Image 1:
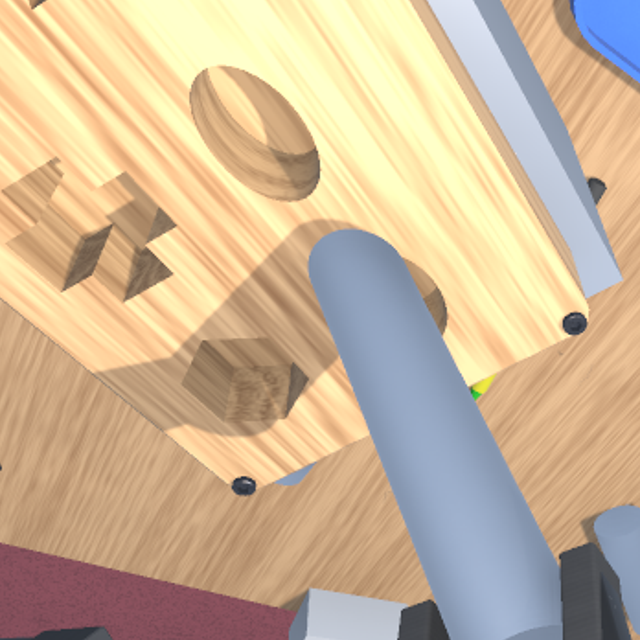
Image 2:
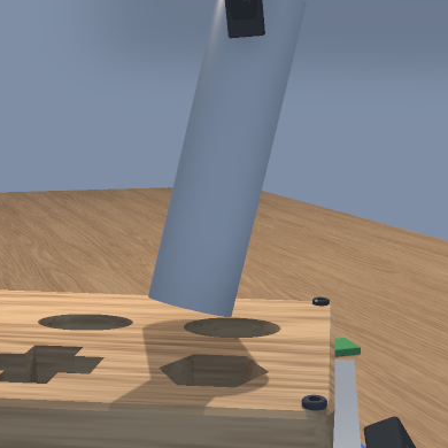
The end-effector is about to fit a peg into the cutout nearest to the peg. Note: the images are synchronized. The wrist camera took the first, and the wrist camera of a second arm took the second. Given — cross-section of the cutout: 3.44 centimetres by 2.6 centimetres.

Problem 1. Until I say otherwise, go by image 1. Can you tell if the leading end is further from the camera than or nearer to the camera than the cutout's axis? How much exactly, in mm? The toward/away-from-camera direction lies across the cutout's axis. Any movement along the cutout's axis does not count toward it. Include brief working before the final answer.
Image 1: leading end at [360, 276], cutout at [392, 305]
Image 2: leading end at [189, 306], cutout at [232, 327]
Let g be the gap along the axis, d the offset away from image 1's camera, and s the offset to the right in image 1
s ≈ -7.7 mm
In image 1 it looks -7.0 mm out along the axis: 0.57 g + 0.82 d + 0.02 s = -7.0
In image 2 it looks 7.3 mm out along the axis: 0.96 g - 0.18 d + 0.21 s = 7.3
Solving: g = 6.8 mm, d = -13.1 mm
Answer: nearer, 13.1 mm

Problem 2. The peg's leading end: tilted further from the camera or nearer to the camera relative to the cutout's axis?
nearer

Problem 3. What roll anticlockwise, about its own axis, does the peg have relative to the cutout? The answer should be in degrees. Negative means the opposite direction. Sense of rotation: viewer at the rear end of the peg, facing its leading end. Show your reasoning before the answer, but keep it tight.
Across its leading end, its midline runs from [324, 301] to [397, 251]
Matched to the cutout, that would run from [324, 301] to [397, 251]
So it's rolled about 0°
Answer: 0

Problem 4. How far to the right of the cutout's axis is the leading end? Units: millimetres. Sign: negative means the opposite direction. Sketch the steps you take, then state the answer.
Leading end at [360, 276], cutout at [392, 305]
Gap along the axis ≈ 6.8 mm
Pushed straight in, it lands at [360, 261]
Its miss has a component of 31.3 px to the left
Scale that way ≈ 4.04 px/mm
Offset = 31.3 / 4.04 = 7.7 mm
Answer: -7.7

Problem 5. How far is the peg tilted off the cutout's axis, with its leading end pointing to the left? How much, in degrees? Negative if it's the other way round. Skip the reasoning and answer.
16

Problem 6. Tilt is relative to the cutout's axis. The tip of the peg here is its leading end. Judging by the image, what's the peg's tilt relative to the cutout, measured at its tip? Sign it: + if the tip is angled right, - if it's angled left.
-16°
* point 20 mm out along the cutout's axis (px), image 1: [393, 352]
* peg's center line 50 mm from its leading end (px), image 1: [425, 419]
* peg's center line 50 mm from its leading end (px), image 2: [222, 166]
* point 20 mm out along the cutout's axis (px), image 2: [232, 271]
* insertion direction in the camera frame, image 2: [-0.02, 0.96, 0.28]
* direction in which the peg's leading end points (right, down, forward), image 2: [-0.24, 0.97, 0.10]
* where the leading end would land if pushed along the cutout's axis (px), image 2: [190, 325]
